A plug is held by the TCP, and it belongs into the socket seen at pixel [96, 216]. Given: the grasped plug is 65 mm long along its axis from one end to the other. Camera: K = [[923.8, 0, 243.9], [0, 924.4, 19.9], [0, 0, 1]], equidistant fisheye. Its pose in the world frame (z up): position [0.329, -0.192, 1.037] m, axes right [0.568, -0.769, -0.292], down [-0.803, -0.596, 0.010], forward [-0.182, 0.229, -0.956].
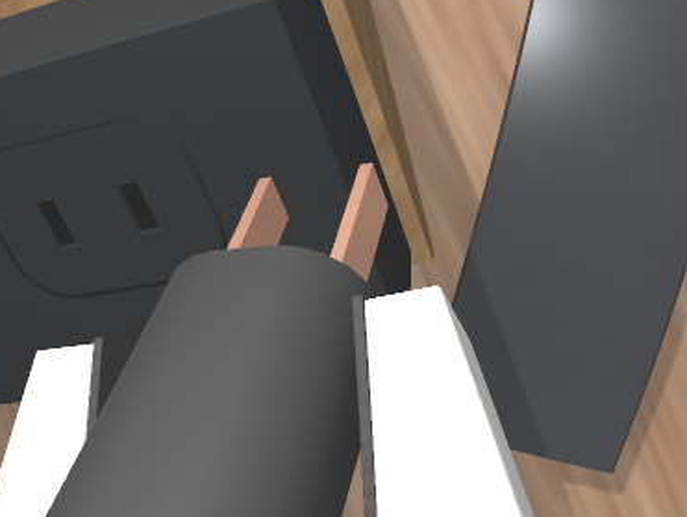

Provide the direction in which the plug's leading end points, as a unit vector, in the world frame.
[0.39, 0.25, -0.88]
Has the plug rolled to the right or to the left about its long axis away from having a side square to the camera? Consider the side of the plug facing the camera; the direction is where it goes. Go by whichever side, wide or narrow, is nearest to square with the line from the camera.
left
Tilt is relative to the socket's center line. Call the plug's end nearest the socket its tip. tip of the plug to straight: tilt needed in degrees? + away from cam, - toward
+6.3°
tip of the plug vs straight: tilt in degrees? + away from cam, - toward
-6.3°
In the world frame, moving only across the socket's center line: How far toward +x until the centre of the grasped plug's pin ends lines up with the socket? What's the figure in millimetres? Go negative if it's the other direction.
-24.5
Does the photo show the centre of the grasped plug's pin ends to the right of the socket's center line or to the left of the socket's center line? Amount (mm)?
25.8 mm right
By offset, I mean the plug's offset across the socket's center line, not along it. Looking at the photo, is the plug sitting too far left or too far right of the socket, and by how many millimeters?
Too far right, 25.8 mm
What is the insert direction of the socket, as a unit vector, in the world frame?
[0.26, 0.33, -0.90]
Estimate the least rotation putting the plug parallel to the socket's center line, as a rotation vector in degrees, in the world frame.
[4, 7, 4]
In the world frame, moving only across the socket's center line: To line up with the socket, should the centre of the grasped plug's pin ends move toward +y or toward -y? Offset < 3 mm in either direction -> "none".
+y
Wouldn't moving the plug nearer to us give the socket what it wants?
No
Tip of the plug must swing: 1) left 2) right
1
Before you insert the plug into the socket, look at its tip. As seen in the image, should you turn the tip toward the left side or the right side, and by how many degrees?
The left side, 6.5 degrees
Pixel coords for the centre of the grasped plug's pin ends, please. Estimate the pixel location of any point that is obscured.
x=324, y=190
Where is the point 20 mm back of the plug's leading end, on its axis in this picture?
x=278, y=311
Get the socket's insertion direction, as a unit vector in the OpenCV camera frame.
[0.16, -0.42, 0.89]
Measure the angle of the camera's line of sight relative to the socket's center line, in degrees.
41.5
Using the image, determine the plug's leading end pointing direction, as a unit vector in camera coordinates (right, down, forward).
[0.29, -0.47, 0.83]
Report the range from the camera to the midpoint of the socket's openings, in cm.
12.3 cm
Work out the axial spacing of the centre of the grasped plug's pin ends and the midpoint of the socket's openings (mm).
3.9
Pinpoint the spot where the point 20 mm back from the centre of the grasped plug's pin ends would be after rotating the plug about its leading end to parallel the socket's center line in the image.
x=306, y=304
